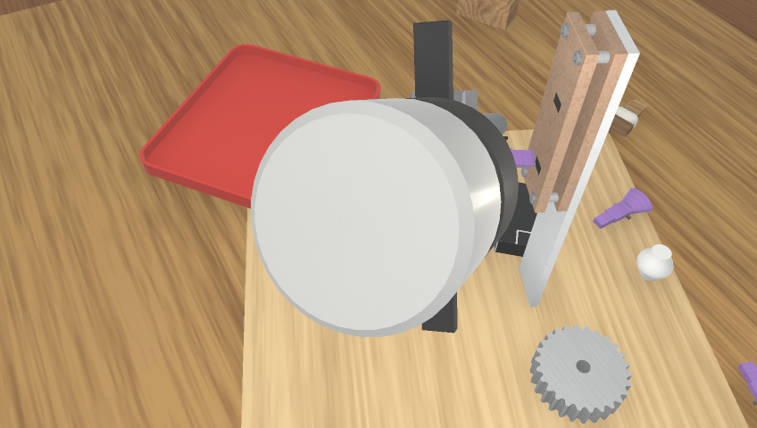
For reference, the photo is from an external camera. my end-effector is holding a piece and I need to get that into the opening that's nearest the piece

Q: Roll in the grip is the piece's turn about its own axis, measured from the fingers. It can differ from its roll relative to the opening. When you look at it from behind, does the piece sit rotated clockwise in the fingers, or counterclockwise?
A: counterclockwise
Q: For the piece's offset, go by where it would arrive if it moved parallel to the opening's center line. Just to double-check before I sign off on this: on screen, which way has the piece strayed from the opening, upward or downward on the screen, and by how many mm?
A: Upward, 3.5 mm
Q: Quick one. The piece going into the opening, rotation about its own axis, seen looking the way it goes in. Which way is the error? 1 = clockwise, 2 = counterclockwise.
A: 1
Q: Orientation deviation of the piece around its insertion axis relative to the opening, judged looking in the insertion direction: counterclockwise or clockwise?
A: clockwise
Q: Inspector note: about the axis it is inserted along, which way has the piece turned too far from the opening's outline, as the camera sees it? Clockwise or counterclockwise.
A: clockwise
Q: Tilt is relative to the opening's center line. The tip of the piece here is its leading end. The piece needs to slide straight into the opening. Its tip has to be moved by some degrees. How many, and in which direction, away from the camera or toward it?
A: 12 degrees, toward the camera.
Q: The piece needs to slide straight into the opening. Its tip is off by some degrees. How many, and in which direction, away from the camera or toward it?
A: 12 degrees, away from the camera.
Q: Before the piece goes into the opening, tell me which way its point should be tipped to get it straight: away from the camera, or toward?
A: Toward
